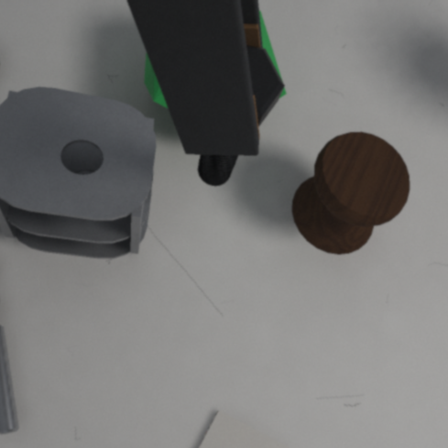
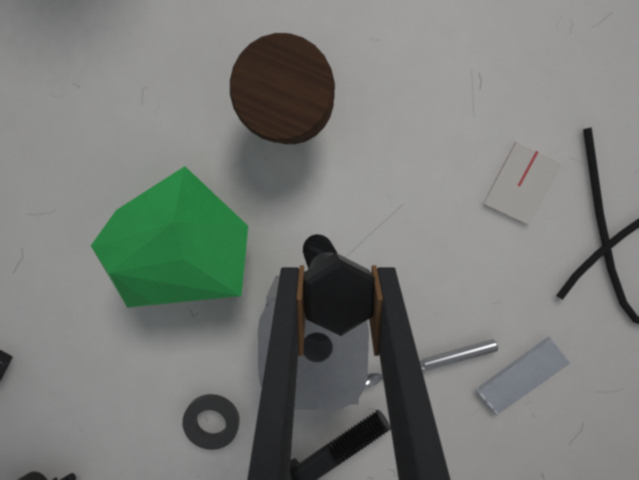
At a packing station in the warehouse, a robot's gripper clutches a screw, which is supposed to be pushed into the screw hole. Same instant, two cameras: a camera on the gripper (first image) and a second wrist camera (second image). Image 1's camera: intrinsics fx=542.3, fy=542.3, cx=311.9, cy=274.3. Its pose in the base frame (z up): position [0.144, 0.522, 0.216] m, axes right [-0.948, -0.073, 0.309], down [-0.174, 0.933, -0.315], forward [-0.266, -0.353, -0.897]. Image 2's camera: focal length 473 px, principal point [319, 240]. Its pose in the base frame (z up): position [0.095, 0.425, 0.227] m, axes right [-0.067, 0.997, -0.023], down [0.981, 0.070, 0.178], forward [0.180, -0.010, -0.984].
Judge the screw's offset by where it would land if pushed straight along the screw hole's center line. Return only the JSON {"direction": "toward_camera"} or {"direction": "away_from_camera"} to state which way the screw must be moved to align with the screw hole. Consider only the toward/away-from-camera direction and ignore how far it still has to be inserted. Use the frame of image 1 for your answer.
{"direction": "away_from_camera"}
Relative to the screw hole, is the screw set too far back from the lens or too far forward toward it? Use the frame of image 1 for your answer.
Too far forward toward the lens, 1.9 mm.
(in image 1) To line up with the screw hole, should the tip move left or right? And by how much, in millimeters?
left, 43.7 mm
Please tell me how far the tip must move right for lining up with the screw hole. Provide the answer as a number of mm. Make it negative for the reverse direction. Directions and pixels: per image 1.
-43.7
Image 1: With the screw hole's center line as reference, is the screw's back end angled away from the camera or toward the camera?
toward
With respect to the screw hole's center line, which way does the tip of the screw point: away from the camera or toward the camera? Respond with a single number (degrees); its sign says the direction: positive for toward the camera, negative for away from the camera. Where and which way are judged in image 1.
-7
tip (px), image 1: [214, 171]
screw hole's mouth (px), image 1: [82, 157]
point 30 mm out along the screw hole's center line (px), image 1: [74, 104]
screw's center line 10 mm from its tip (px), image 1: [217, 159]
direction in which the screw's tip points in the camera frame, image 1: [-0.28, 0.19, 0.94]
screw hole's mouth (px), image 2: [317, 347]
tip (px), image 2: [317, 248]
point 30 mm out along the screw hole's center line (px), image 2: [314, 381]
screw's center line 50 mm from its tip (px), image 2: [334, 285]
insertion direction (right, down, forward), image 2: [0.02, -0.18, 0.98]
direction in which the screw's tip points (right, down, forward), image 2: [-0.11, -0.20, 0.97]
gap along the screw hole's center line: 5.7 mm
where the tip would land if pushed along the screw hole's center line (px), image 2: [317, 245]
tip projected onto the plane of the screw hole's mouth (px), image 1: [211, 178]
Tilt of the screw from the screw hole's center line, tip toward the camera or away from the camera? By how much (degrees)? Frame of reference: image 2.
toward, 1 degree
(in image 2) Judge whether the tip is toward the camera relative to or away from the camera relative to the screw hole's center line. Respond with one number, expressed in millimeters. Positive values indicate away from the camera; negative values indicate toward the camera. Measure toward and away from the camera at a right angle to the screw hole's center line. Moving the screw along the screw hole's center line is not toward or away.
-43.6
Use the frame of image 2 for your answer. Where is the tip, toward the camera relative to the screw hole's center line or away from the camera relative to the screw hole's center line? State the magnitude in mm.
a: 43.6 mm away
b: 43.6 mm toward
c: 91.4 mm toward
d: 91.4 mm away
b
